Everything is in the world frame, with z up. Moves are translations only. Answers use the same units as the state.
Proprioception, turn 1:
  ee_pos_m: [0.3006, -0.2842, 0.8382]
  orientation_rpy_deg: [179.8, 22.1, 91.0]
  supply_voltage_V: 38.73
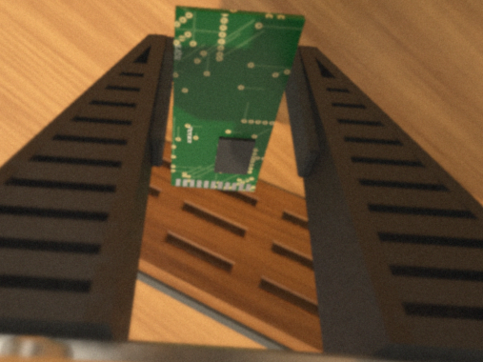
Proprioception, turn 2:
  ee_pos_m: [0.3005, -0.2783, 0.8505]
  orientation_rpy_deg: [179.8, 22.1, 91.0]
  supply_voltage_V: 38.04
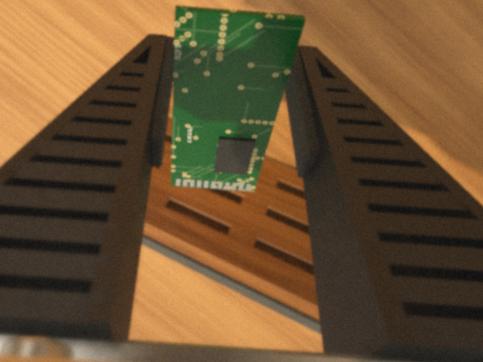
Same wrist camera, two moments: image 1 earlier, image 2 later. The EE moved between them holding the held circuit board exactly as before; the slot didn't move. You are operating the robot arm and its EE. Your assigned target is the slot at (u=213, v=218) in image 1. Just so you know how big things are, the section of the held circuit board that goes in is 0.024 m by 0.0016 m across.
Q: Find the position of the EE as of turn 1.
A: [0.3006, -0.2842, 0.8382]

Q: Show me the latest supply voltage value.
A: 38.04 V
